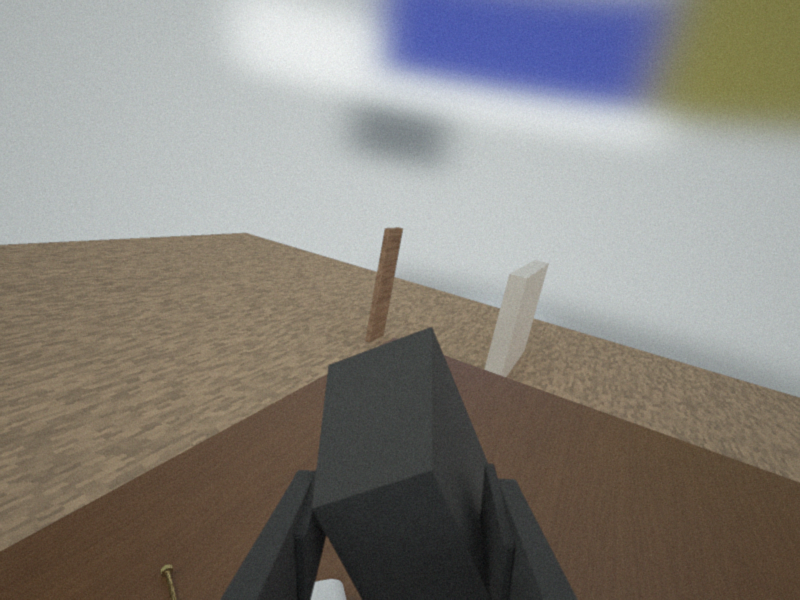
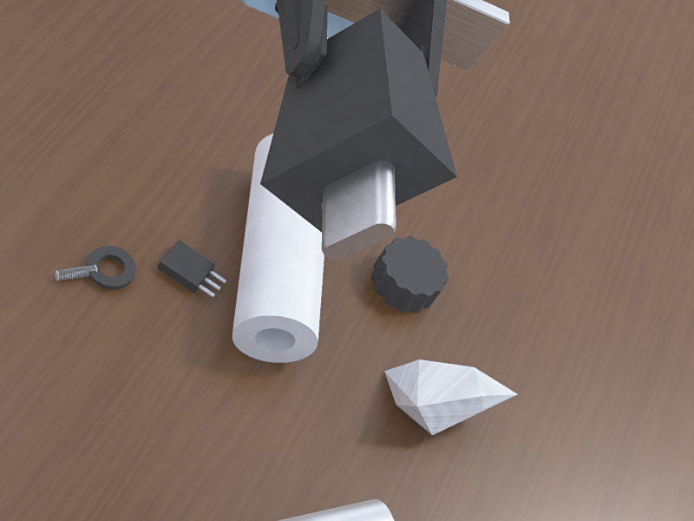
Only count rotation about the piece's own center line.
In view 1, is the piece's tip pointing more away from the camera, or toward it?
away
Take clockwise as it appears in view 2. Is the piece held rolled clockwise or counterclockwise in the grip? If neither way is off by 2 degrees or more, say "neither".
clockwise
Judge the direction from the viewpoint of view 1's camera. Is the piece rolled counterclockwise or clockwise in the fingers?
counterclockwise
